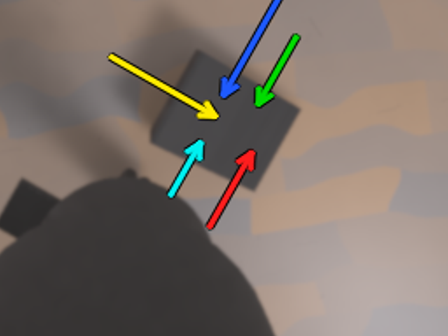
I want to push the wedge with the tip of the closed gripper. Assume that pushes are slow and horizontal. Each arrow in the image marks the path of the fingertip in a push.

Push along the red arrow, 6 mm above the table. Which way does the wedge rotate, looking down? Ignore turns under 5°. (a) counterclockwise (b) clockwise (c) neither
a
